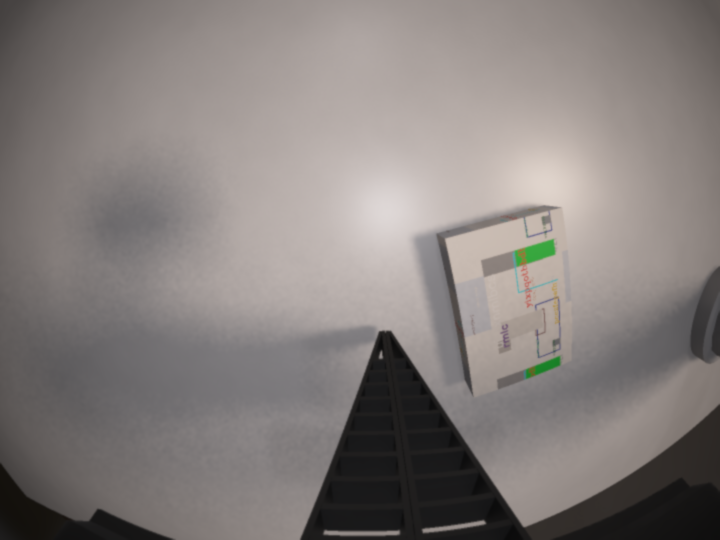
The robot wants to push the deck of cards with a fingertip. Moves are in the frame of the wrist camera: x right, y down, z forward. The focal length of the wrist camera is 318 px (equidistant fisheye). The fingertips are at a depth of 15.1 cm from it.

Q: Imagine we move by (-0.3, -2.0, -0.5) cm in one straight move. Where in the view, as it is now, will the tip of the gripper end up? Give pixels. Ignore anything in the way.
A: (380, 298)

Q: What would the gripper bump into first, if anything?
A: Nothing

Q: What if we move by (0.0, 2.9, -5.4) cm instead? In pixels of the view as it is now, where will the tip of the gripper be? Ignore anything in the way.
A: (395, 451)

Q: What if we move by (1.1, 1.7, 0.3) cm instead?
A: (404, 368)
